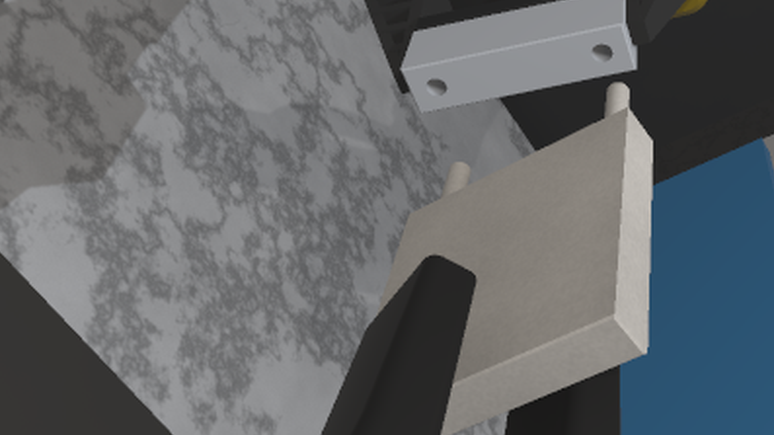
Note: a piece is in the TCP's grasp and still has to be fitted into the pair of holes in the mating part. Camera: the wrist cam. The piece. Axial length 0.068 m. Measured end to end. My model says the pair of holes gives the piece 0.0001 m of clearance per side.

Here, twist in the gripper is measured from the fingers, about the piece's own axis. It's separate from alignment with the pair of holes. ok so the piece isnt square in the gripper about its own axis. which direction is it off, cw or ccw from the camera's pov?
cw

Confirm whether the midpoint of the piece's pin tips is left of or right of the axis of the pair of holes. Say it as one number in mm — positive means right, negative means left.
5.9

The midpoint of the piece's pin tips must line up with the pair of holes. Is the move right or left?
Left

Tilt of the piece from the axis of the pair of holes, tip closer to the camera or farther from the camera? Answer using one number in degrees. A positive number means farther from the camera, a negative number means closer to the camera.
1.3

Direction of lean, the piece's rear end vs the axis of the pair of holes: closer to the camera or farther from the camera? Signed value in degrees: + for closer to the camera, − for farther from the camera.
1.3

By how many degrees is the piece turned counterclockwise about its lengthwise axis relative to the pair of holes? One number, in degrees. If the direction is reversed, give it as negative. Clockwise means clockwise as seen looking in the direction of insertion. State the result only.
17.2

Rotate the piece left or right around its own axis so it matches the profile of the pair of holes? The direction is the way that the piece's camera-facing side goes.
Right

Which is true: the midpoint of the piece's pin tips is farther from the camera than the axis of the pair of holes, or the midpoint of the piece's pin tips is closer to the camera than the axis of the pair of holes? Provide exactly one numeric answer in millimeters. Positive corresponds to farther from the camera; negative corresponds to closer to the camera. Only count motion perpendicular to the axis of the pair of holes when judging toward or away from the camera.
-2.8
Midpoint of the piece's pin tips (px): [537, 130]
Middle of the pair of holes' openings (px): [518, 70]
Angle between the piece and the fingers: 0.0°
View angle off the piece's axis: 35.6°
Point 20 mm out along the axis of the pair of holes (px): [508, 124]
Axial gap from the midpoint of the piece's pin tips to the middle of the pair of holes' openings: 24.3 mm
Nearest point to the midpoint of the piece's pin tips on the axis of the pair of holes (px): [506, 137]
